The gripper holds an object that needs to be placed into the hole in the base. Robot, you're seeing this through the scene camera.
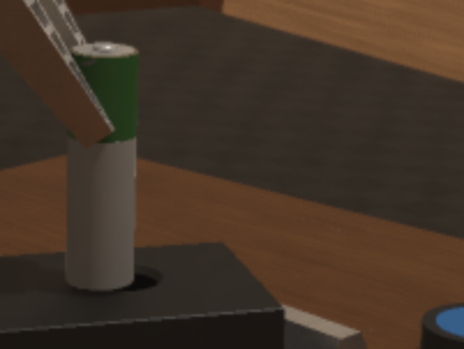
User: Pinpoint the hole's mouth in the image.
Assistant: (121, 277)

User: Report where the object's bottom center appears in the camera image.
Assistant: (99, 280)

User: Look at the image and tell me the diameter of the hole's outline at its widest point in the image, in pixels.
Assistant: 73 px

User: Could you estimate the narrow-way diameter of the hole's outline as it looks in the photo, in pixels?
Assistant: 23 px

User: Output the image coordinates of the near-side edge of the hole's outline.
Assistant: (121, 289)

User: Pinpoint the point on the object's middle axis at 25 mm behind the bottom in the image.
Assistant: (101, 193)

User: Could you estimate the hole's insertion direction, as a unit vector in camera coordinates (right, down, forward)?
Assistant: [-0.06, 0.97, 0.22]

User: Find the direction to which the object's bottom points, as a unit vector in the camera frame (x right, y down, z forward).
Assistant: [-0.06, 0.97, 0.22]

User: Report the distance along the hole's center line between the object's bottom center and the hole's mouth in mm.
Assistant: 2 mm

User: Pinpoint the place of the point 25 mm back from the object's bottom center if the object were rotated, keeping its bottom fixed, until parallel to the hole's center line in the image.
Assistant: (101, 193)

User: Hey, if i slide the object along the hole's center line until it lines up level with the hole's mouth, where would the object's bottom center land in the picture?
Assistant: (99, 286)

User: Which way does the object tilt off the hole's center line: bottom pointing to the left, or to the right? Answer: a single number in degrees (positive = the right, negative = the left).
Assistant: 0

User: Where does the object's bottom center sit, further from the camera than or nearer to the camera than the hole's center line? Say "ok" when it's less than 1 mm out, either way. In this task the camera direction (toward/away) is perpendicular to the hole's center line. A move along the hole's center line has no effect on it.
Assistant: nearer

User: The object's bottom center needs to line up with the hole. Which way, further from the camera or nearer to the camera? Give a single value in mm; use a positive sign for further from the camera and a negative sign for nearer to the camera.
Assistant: 8
